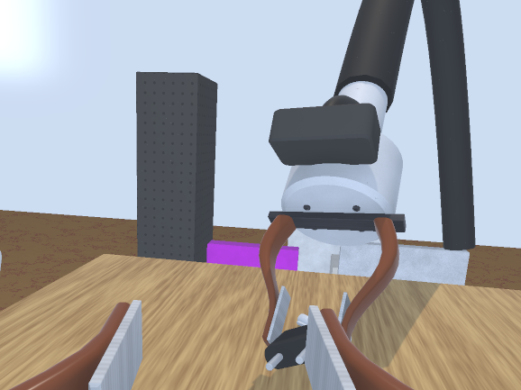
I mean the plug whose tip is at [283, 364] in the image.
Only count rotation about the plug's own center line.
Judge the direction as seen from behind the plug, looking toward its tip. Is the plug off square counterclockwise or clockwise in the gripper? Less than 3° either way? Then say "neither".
clockwise

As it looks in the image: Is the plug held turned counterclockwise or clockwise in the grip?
counterclockwise

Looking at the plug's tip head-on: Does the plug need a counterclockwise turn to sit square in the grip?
no

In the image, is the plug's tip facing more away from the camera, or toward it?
toward
